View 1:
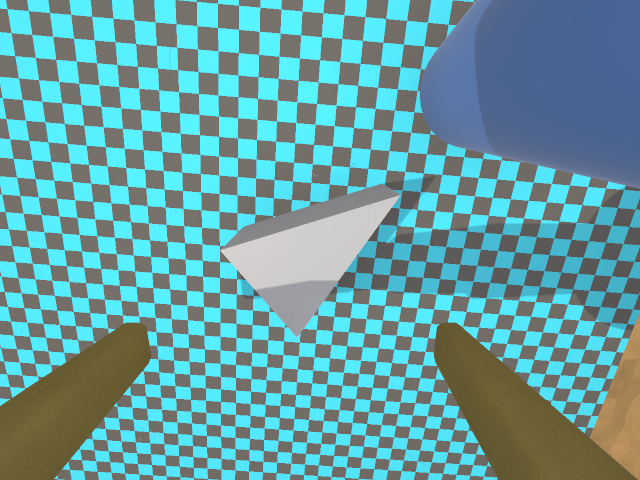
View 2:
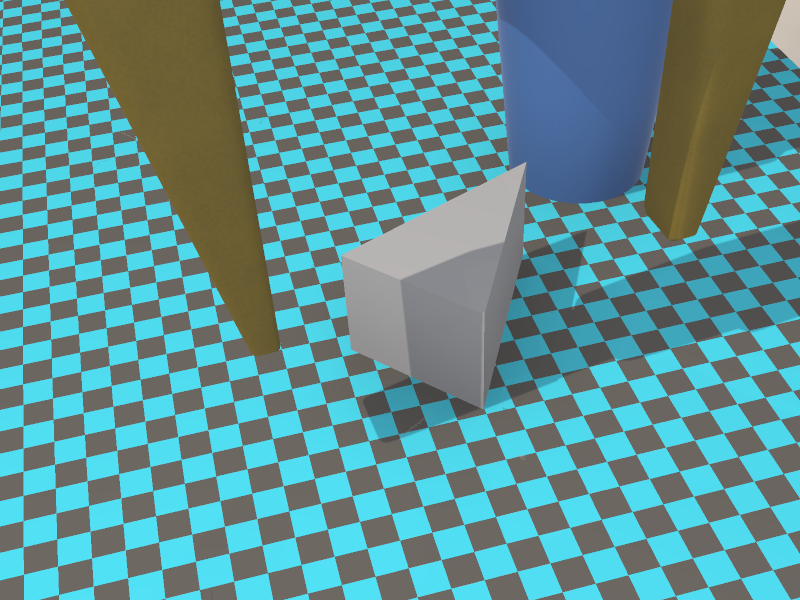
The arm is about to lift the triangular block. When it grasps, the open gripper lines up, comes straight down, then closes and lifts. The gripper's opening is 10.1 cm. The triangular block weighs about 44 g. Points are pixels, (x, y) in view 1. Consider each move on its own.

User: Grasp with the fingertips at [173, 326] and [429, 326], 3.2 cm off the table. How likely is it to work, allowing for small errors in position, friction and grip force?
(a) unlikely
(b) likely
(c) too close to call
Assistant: c

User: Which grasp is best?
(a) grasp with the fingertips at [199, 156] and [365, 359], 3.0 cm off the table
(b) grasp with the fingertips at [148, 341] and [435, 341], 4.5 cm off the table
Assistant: (a)

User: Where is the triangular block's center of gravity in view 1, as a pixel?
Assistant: [306, 249]
